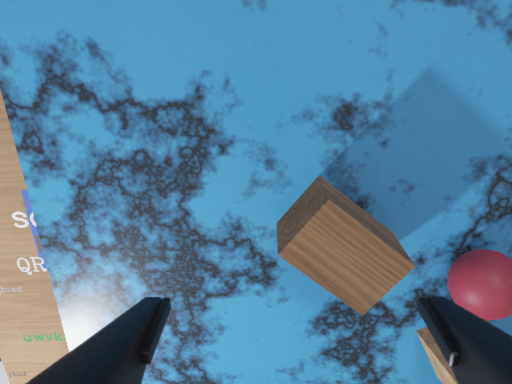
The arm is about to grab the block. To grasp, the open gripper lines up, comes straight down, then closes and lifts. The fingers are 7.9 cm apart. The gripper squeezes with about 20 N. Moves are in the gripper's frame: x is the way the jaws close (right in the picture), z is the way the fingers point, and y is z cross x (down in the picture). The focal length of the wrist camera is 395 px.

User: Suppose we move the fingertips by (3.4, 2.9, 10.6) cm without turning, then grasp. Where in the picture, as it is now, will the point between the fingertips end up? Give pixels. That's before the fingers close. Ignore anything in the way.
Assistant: (339, 235)

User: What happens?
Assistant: It's held firmly, and lifts cleanly.

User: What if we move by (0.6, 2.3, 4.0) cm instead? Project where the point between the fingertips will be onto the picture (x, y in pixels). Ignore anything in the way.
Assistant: (300, 291)

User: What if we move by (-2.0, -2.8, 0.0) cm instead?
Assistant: (227, 222)

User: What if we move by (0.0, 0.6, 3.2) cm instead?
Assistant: (288, 266)
